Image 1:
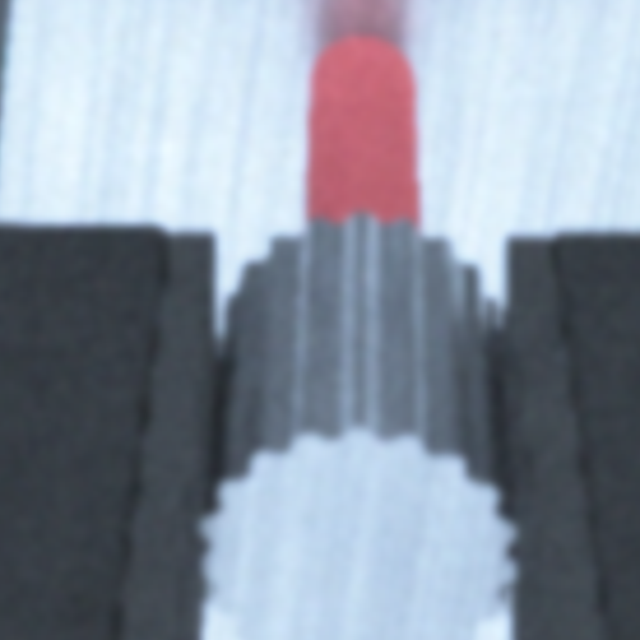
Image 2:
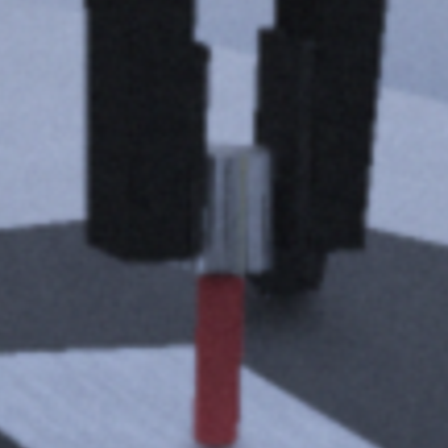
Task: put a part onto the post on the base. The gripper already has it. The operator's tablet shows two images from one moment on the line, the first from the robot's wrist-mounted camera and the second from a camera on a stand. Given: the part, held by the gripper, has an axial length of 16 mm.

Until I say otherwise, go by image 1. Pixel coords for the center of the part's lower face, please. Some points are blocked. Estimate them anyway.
(360, 330)

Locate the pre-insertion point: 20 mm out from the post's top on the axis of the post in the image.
(363, 583)

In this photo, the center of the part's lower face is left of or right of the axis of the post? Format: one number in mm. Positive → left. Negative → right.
0.1

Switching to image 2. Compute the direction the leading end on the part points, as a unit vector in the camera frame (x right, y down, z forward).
[-0.02, 1.00, 0.09]

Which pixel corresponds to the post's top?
(220, 275)

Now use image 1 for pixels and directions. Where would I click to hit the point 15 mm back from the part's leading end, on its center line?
(358, 539)

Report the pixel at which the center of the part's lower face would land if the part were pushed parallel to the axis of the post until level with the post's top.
(360, 313)

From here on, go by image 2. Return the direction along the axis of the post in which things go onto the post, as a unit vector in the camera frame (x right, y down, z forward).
[-0.03, 0.99, 0.13]

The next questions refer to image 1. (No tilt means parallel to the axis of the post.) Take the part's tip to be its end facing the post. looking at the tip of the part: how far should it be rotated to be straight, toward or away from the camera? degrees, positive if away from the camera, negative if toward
+2.3°

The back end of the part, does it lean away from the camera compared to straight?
Yes

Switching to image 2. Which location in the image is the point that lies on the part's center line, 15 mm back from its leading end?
(224, 158)

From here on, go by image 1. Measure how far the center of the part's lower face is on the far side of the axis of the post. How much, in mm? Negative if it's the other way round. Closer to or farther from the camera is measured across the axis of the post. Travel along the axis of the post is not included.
0.0

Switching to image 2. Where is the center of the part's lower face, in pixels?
(221, 264)

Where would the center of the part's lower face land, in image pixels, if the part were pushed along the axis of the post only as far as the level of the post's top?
(221, 275)

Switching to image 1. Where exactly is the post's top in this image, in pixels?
(362, 314)

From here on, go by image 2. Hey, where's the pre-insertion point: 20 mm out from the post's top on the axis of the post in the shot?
(225, 134)
